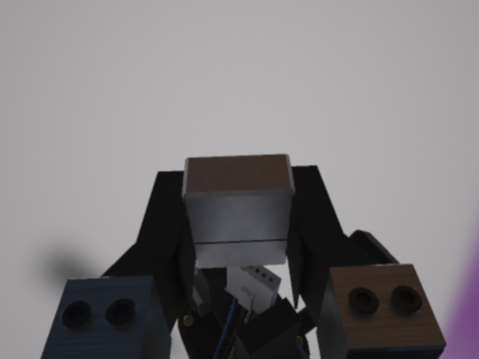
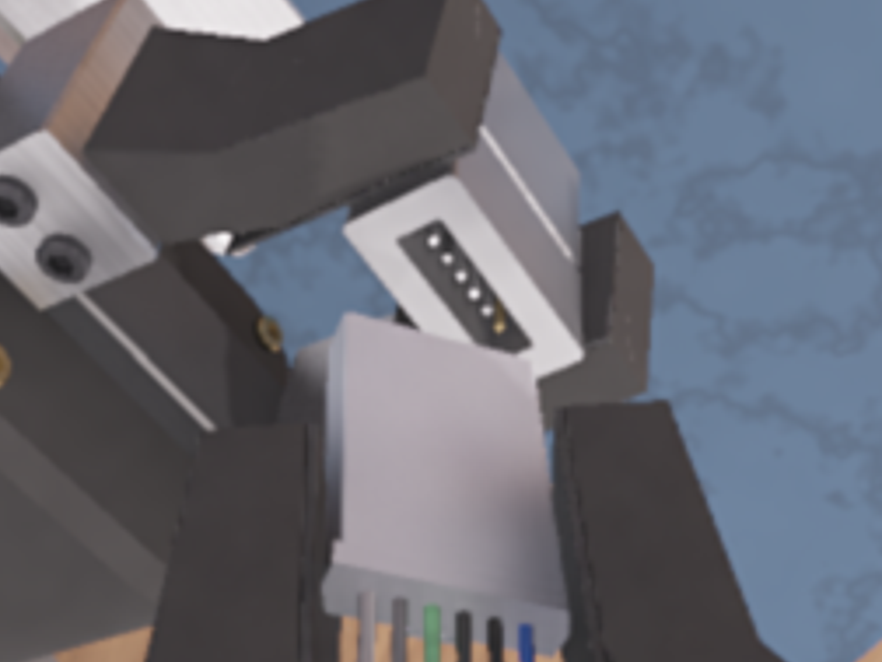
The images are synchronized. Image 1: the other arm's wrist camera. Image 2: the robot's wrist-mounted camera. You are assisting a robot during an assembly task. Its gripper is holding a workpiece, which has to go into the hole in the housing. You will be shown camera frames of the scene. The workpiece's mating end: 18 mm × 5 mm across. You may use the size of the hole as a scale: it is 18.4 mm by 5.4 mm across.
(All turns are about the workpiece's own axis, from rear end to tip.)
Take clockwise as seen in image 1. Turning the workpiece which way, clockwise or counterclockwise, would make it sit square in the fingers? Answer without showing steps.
clockwise

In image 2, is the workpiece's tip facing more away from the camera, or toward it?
away

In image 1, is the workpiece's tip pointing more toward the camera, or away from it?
toward
